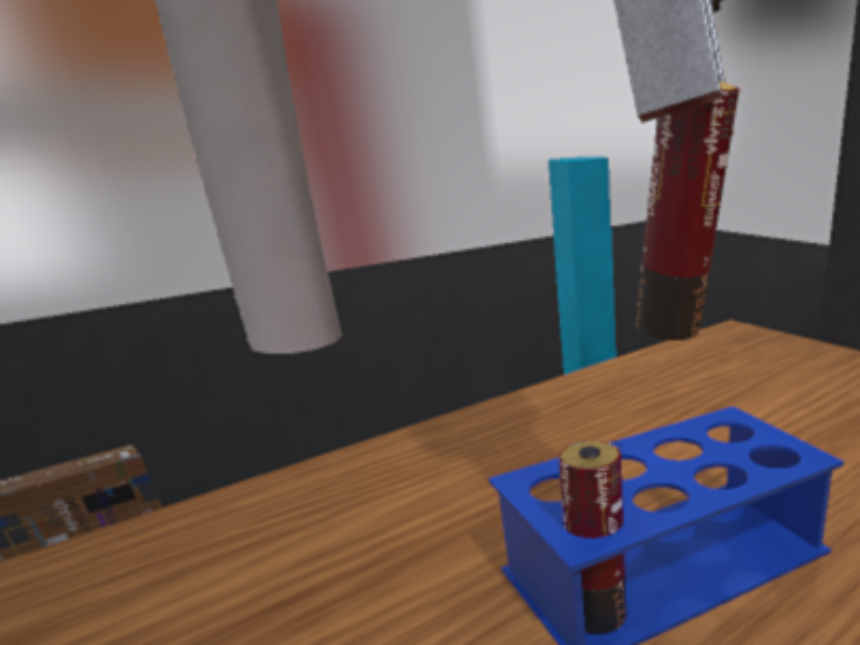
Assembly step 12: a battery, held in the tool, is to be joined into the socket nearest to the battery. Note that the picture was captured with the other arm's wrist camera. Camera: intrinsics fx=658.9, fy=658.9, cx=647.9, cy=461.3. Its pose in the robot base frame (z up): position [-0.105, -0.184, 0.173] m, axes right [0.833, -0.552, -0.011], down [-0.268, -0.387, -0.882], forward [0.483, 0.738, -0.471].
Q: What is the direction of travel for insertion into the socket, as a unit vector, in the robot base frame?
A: [0.00, 0.00, -1.00]
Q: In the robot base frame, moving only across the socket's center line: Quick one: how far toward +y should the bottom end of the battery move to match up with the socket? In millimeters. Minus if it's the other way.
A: 2
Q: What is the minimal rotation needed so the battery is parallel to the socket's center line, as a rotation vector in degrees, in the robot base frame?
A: [-11, -1, 0]
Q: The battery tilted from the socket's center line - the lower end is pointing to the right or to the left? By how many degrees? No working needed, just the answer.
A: Left, 6.9 degrees
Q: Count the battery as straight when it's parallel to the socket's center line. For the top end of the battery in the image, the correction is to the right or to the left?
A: left
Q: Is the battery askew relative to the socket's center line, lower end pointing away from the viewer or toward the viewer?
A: Away
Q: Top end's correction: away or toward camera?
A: away
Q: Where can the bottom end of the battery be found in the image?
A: (667, 327)
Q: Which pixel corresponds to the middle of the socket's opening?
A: (660, 497)
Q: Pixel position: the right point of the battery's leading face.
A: (699, 330)
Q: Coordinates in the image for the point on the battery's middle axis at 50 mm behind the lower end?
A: (689, 163)
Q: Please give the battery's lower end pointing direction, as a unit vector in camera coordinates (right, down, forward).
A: [-0.11, 0.80, 0.59]
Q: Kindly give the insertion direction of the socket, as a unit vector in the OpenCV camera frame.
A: [0.01, 0.88, 0.47]
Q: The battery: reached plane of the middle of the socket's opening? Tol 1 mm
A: No
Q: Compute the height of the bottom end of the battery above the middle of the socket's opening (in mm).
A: 65 mm
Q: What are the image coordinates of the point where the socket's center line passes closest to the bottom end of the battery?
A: (660, 326)
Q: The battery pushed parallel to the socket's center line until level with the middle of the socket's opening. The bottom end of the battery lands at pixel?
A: (667, 497)
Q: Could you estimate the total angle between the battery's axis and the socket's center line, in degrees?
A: 10.6 degrees
